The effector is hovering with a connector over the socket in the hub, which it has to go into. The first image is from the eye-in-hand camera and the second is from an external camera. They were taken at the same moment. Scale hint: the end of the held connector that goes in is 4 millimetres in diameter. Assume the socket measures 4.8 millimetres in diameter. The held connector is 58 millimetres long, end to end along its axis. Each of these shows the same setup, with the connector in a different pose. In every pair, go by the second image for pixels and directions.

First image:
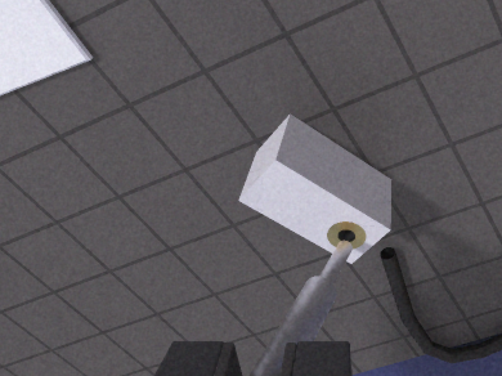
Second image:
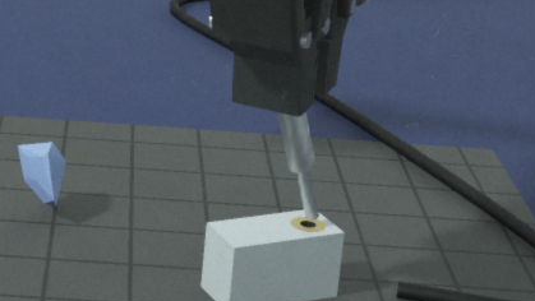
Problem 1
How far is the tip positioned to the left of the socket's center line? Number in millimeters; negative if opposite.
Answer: -1
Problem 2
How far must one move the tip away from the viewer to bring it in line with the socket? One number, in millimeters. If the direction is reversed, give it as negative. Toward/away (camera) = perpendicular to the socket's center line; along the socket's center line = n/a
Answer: 0

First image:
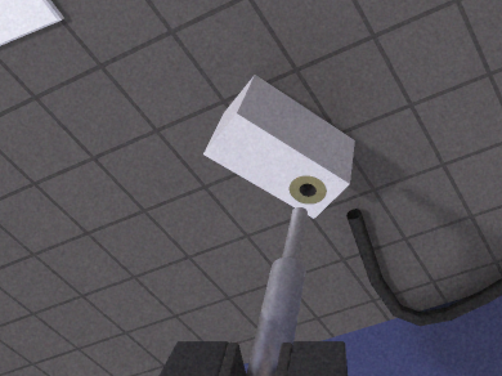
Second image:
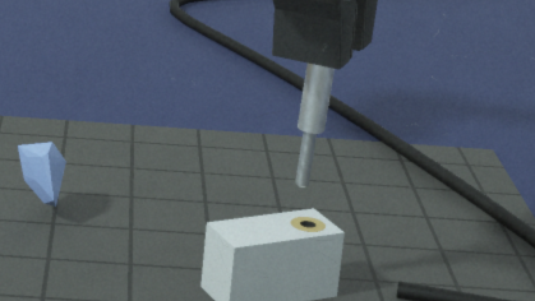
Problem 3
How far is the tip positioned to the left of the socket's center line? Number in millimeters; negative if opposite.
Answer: 3
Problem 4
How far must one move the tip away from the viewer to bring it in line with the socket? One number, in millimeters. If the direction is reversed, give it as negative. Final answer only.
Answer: -1

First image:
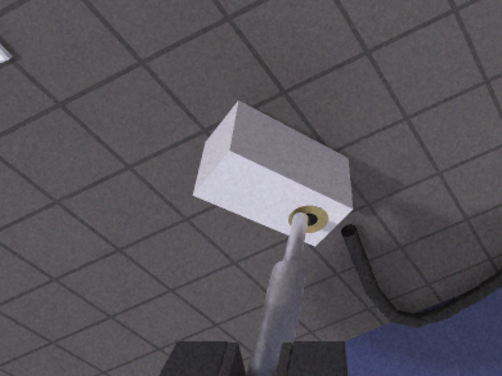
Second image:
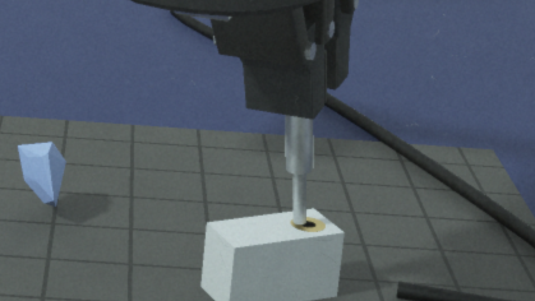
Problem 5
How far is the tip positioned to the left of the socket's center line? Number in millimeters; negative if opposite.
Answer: 2
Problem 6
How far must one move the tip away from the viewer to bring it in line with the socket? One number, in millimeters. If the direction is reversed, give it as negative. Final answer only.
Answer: 1
